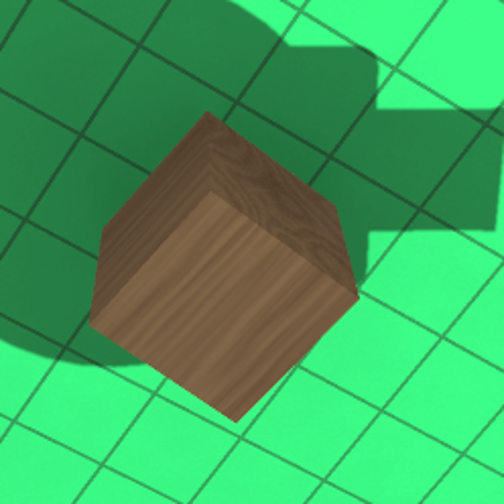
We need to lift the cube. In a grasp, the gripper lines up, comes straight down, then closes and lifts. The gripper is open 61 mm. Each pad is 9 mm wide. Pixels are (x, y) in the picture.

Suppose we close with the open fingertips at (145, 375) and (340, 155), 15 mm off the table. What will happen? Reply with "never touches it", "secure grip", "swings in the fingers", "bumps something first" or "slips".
secure grip
